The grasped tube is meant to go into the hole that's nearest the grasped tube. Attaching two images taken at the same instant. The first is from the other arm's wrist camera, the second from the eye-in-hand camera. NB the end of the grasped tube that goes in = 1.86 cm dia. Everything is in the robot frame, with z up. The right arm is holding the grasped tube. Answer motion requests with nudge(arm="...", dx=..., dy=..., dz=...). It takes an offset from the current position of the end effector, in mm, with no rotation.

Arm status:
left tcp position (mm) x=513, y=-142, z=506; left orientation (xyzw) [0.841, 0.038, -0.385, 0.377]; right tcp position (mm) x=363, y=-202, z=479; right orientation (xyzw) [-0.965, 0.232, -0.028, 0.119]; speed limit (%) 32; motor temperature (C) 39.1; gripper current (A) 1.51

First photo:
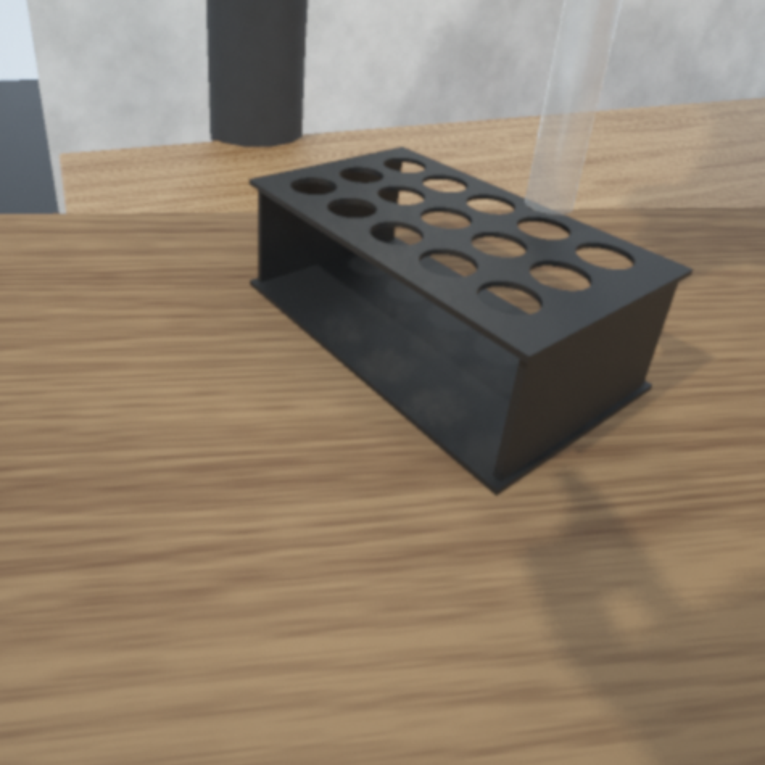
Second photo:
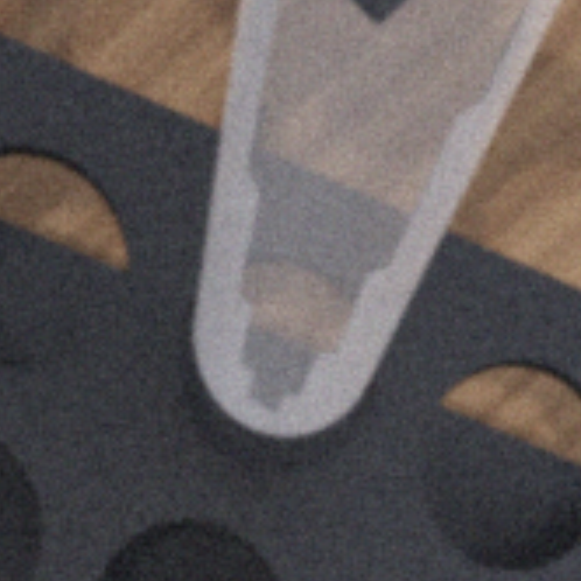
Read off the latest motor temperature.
39.1 C
